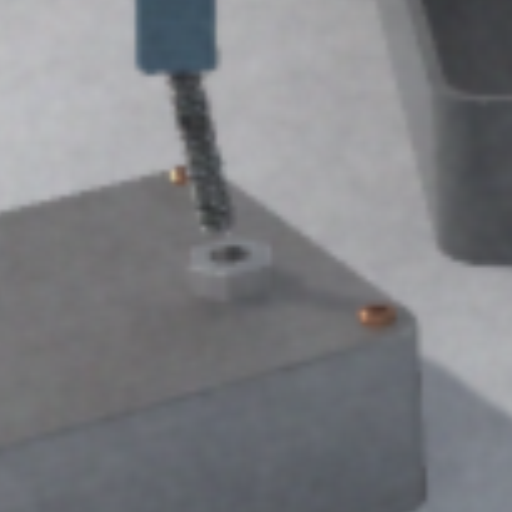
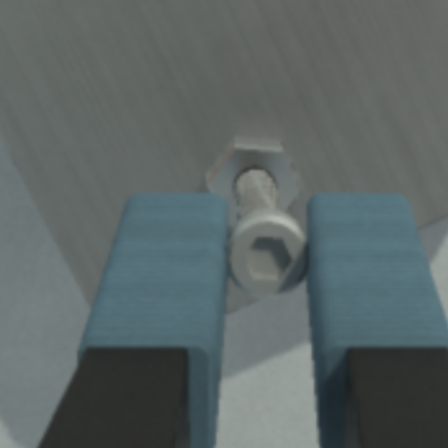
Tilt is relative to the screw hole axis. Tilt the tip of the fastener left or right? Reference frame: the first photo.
Left

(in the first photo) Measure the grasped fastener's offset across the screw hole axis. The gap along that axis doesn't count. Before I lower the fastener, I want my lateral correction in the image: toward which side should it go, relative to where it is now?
The right.
